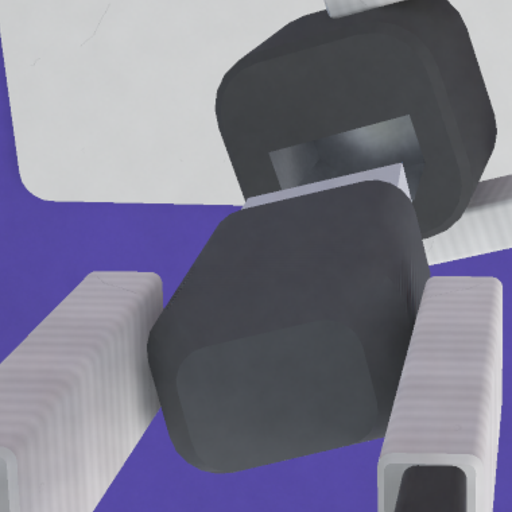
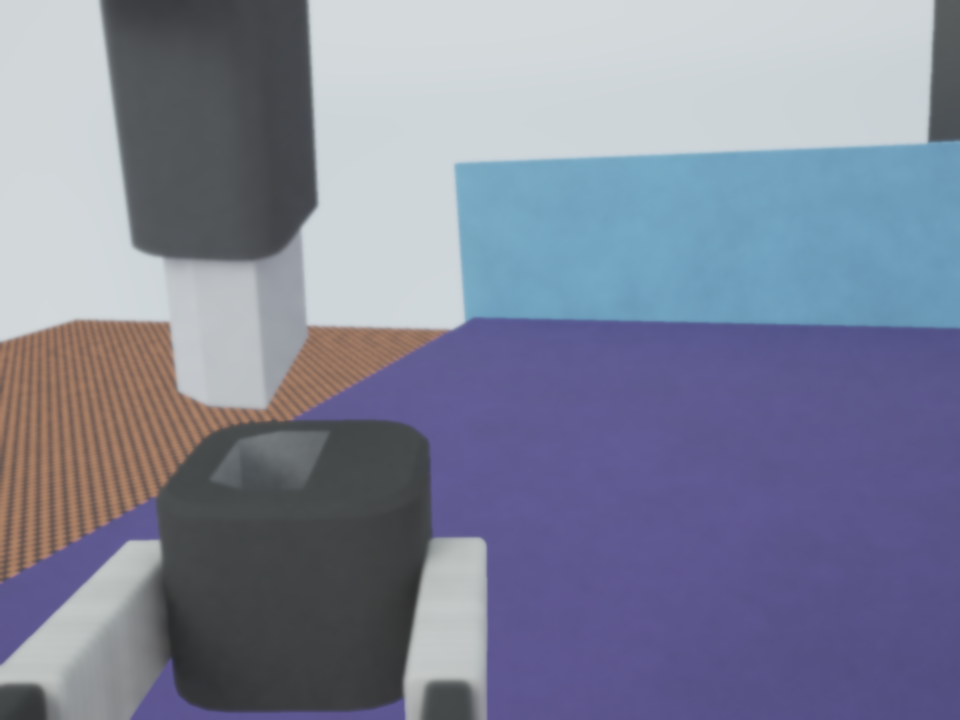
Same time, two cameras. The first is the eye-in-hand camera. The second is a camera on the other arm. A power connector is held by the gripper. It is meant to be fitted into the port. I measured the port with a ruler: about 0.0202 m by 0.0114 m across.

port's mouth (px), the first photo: (351, 173)
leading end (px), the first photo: (335, 221)
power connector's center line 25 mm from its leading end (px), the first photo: (315, 283)
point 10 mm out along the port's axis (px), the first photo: (332, 198)
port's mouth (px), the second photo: (271, 458)
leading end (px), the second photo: (243, 369)
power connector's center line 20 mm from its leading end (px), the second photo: (229, 207)
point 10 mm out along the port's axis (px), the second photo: (265, 379)
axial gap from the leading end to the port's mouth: 11.3 mm
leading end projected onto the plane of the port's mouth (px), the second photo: (250, 458)
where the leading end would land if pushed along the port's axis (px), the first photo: (357, 191)
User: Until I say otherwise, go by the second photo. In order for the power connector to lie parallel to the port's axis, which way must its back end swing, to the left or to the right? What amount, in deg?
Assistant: 0 deg
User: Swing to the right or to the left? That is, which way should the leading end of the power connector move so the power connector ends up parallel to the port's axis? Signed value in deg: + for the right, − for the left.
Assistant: 0
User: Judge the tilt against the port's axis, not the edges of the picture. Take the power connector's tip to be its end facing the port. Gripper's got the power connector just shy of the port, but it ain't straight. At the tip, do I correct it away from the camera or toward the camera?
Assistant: Toward
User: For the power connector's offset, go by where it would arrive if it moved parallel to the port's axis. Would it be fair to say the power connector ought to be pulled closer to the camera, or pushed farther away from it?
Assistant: pulled
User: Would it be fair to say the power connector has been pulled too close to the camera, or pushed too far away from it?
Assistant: pushed
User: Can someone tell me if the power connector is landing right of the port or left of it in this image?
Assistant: It's landing left of it.
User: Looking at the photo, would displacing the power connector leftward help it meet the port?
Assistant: No
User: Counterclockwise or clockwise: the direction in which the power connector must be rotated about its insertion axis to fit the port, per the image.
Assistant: counterclockwise
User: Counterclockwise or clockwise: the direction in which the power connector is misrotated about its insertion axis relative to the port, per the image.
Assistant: clockwise
